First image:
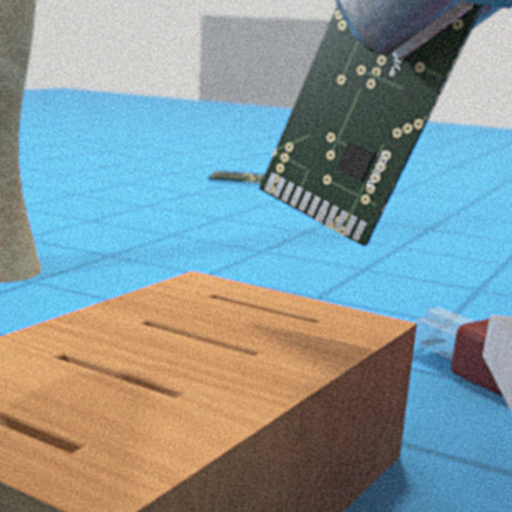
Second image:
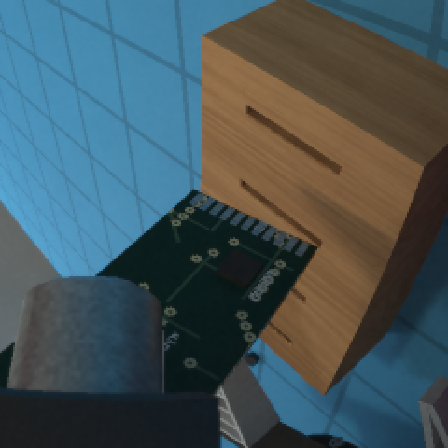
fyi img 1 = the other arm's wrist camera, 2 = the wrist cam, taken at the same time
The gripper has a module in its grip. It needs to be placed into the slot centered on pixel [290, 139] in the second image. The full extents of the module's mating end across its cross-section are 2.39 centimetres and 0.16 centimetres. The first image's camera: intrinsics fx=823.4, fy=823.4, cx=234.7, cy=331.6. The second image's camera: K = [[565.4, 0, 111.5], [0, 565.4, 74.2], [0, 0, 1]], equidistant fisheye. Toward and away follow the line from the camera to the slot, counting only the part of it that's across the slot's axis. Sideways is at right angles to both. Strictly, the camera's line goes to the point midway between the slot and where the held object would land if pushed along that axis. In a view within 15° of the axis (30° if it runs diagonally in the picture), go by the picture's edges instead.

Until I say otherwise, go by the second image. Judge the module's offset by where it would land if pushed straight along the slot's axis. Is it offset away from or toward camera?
Toward
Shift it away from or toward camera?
Away
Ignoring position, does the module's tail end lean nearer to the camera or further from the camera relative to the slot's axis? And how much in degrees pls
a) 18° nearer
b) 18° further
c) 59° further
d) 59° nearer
a
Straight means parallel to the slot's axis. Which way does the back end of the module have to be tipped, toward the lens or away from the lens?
Away from the lens
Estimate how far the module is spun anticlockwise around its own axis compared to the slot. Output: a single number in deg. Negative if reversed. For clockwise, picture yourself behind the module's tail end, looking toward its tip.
0
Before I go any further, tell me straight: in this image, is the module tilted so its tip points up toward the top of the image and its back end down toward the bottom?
Yes
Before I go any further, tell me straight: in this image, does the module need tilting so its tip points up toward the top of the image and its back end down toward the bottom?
No
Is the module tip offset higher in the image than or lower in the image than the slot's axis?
lower
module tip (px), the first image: [310, 217]
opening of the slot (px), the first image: [262, 307]
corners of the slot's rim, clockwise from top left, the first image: [209, 296], [215, 293], [320, 319], [314, 322]
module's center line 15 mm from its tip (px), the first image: [345, 140]
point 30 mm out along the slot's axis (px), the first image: [271, 154]
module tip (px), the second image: [253, 220]
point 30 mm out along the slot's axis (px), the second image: [170, 217]
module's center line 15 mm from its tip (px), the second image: [207, 272]
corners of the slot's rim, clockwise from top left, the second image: [246, 105], [340, 167], [338, 176], [246, 114]
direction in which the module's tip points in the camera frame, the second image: [0.63, -0.33, 0.71]
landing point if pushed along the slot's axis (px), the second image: [327, 165]
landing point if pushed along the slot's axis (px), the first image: [303, 318]
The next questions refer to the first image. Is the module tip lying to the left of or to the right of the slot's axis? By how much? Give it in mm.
8.0 mm right
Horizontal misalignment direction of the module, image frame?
right
